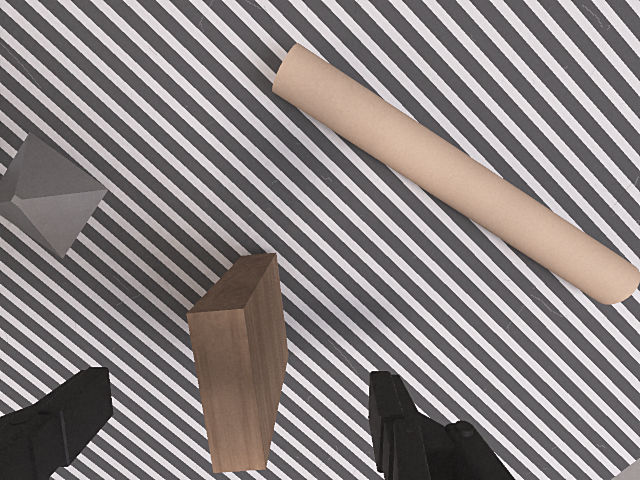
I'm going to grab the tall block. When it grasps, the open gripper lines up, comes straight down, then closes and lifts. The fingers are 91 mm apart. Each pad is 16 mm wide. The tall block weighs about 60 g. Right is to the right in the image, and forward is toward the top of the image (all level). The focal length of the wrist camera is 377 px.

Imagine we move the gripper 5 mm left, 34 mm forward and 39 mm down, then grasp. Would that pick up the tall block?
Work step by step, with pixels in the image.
Open fingertips: (141, 269) and (349, 271)
Their height above the table: 44 mm
Way in: clear.
The fingers overlap it by 41 mm from their tips.
Width at the pads: 19 mm
Once gripped, the pads press on it head-on.
Weight: about 60 g
Center of mass: (251, 340), 30 mm horizontally from the middle of where it's gripped
The pads can hold that.
Answer: Yes

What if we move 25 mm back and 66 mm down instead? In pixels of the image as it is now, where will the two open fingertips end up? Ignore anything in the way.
(184, 363) and (354, 365)

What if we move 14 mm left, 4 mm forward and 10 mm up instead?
(52, 398) and (329, 402)
